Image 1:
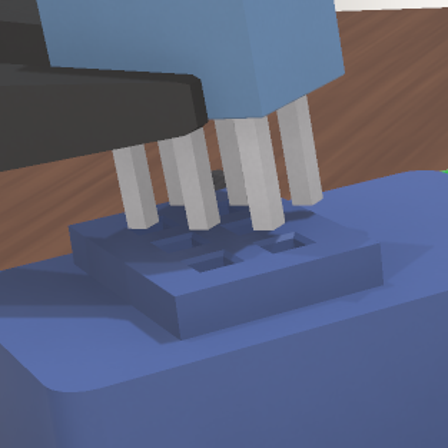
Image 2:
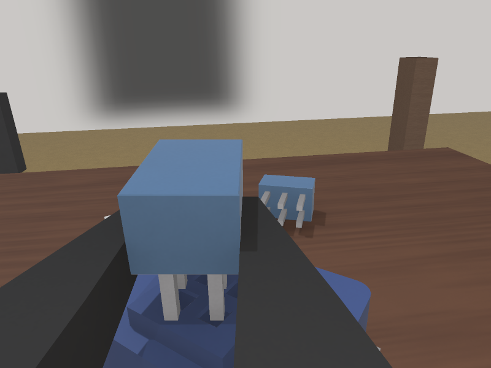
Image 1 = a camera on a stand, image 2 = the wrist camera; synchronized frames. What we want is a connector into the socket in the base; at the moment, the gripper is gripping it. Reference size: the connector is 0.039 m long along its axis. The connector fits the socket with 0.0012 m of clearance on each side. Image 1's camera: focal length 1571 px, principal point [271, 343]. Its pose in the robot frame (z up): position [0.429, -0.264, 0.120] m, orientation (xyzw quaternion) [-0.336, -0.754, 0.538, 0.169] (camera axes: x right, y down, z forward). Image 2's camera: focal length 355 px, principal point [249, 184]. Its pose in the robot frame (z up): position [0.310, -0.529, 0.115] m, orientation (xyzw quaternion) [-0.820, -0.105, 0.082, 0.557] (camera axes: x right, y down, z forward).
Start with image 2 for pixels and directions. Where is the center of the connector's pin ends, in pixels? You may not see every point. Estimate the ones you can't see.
[200, 284]

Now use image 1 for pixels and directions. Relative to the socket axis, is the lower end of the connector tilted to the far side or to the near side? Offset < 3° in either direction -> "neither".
neither

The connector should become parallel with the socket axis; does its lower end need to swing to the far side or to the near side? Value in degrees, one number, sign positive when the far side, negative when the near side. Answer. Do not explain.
1.1

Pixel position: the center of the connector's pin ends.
[225, 213]

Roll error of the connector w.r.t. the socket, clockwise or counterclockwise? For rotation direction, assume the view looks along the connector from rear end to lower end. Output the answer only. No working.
Counterclockwise

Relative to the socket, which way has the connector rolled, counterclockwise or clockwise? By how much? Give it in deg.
Counterclockwise, 32.7°

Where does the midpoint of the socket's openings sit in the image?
[215, 233]

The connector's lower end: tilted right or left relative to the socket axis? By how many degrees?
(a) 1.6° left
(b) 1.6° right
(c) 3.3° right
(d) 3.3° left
c

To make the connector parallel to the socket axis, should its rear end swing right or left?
Right

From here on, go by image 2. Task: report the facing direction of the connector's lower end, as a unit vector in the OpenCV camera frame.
[0.00, 0.91, 0.42]

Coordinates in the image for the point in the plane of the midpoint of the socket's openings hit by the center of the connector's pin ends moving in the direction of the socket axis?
[200, 287]

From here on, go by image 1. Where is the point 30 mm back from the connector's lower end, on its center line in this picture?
[190, 27]

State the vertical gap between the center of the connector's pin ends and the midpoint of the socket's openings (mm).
1.1 mm

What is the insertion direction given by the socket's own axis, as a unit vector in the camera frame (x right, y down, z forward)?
[0.11, 0.93, 0.36]

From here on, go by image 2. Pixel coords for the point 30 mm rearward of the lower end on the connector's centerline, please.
[194, 194]

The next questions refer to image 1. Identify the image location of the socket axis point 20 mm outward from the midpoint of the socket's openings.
[200, 108]

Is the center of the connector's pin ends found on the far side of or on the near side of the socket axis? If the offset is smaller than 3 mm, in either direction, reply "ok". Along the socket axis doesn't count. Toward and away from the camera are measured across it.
Far side

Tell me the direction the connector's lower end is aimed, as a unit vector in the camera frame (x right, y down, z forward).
[0.17, 0.92, 0.35]

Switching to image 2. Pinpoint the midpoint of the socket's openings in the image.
[223, 282]

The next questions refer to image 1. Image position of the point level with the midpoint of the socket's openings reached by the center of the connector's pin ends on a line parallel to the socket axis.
[226, 220]

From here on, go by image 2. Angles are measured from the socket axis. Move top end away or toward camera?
away

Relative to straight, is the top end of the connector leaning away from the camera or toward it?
It leans 3.5 degrees toward the camera.

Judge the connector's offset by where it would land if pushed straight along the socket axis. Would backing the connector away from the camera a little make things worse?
No

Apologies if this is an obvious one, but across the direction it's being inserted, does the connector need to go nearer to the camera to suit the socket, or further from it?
further
